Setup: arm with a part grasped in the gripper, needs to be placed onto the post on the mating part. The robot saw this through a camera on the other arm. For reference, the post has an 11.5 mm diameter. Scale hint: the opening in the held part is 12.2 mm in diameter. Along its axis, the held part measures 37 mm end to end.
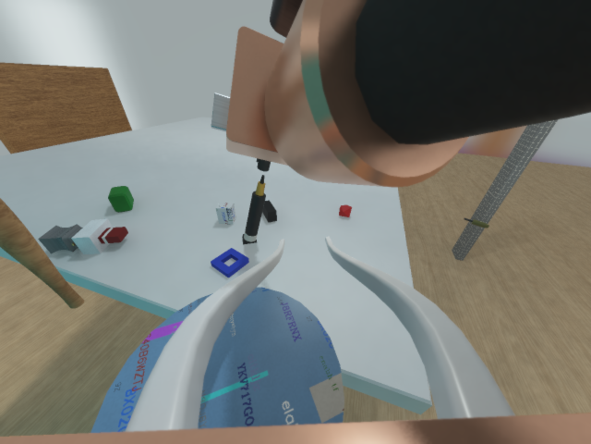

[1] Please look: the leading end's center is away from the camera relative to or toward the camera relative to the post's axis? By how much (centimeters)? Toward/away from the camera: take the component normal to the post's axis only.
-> Unclear from this view: somewhere between 0.8 cm toward and 0.9 cm away. A closer look or another angle would help.
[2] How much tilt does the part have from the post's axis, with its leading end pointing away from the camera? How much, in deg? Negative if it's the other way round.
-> +8
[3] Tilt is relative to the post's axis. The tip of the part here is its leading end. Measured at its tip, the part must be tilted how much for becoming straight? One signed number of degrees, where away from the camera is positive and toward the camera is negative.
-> -8°
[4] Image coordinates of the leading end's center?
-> (263, 168)
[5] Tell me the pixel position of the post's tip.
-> (263, 175)
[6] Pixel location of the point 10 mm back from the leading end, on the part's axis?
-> (264, 161)
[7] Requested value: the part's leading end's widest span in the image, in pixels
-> 12 px
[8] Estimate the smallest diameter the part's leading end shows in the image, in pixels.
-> 5 px
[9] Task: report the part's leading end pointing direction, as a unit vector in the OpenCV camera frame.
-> [-0.30, 0.73, 0.61]
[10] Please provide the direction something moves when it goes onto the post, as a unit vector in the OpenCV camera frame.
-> [-0.29, 0.82, 0.50]
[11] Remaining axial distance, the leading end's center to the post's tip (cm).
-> 0.9 cm
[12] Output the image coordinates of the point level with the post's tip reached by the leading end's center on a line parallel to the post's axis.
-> (261, 175)
